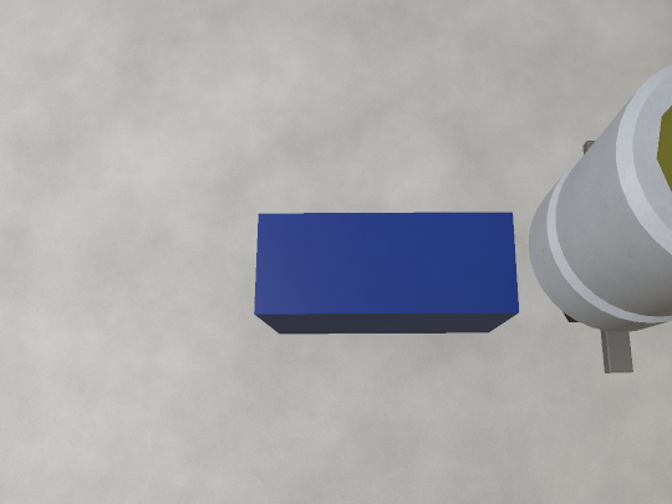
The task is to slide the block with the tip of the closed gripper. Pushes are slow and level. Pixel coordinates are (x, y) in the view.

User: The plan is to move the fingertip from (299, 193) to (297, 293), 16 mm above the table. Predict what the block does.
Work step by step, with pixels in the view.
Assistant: In the view, it goes mostly down.
The center of mass is at (384, 279). Projected to the push's height, it's at (384, 286).
The push's line passes left of the center of mass.
Pushing down, left of the center of mass, turns it counterclockwise.
Answer: It slides, and turns counterclockwise by about 40° (seen from above).
